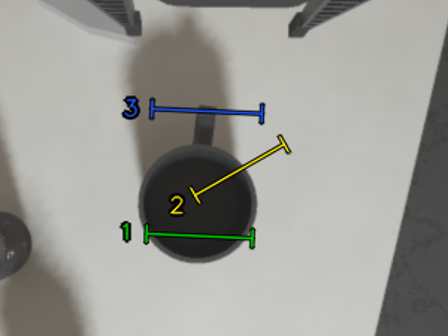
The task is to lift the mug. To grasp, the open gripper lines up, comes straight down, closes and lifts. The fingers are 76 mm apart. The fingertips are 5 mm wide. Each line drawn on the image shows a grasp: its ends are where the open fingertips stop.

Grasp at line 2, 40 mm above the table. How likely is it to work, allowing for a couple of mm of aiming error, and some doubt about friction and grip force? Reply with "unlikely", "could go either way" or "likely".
likely
